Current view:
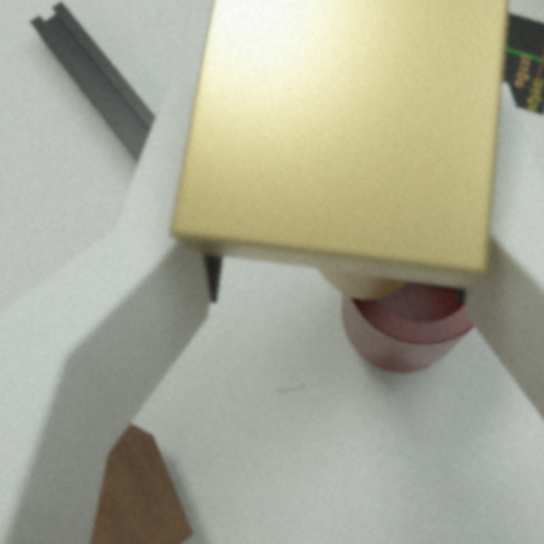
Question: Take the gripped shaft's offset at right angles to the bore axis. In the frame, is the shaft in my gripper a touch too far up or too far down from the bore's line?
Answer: up
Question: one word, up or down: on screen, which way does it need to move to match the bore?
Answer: down
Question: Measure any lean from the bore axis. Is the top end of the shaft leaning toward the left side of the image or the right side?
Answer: Left side
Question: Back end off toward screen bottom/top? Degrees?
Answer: Toward screen bottom, 7°
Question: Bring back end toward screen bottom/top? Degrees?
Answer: Toward screen top, 7°
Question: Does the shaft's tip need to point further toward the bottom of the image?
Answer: Yes
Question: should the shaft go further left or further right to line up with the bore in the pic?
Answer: further right
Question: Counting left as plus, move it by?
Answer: -13.4 mm
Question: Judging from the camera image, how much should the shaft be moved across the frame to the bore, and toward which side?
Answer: 13.4 mm toward the right
